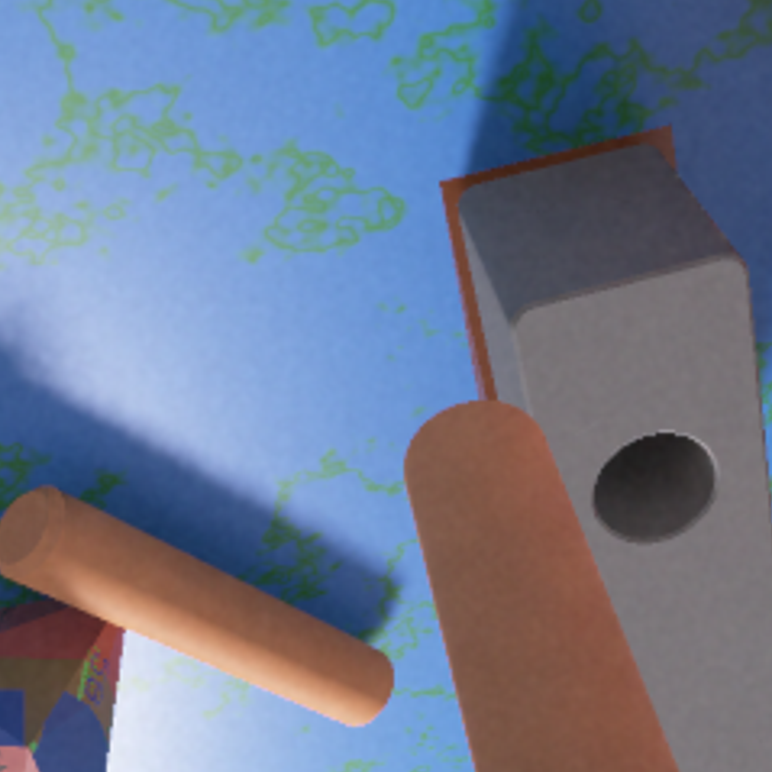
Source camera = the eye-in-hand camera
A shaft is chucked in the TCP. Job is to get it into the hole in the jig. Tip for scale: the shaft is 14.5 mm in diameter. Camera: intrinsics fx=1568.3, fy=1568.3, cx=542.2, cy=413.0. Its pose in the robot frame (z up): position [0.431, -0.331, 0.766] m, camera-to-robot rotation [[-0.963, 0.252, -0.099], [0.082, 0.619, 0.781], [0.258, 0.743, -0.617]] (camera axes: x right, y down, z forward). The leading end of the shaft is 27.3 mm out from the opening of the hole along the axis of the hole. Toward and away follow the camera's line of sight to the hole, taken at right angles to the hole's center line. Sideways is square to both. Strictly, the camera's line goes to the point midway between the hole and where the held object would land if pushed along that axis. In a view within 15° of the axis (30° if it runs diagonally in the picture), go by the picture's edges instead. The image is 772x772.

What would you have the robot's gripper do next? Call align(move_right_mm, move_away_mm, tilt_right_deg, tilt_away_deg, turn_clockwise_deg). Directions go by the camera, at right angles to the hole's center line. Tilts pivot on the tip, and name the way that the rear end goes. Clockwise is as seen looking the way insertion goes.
align(17.0, 33.9, 1, 1, 0)
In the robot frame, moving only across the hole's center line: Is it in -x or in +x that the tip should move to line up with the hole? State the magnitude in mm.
-x, 23.0 mm
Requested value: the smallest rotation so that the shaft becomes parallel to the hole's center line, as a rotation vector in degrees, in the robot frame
[-1, -1, 0]
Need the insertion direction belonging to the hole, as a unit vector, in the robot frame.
[0.00, 0.32, -0.95]
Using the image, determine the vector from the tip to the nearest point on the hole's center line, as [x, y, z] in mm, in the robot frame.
[-23.0, 28.5, 9.7]
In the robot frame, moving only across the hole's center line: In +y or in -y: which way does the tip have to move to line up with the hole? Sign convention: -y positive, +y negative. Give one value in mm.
-28.5
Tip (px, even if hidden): x=473, y=455
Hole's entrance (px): x=656, y=488
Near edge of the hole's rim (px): x=636, y=441
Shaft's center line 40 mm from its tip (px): x=559, y=723
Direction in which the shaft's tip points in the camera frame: [-0.20, -0.50, 0.84]
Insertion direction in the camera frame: [-0.22, -0.50, 0.84]
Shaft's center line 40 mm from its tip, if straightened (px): x=566, y=726
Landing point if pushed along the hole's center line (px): x=430, y=329
